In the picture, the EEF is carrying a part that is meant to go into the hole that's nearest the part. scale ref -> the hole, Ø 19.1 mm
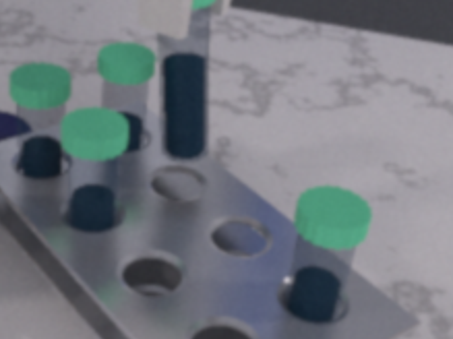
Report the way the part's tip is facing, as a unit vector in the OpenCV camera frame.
[0.02, 0.85, 0.53]
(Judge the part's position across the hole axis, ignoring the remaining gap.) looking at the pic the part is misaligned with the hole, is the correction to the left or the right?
to the left
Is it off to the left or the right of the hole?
right
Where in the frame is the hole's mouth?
[176, 182]
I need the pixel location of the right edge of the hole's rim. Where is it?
[202, 185]
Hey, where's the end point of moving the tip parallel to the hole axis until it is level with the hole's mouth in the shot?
[182, 177]
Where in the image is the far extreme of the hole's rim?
[178, 168]
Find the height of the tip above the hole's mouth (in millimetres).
11.4 mm
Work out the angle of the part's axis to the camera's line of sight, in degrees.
60 degrees
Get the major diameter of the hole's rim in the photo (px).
52 px
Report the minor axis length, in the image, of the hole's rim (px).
30 px
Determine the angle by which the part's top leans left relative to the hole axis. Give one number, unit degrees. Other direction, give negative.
+5
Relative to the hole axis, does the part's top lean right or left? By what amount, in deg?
Left, 5 degrees
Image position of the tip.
[185, 151]
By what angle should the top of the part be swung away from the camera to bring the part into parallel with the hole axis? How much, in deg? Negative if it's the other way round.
-3
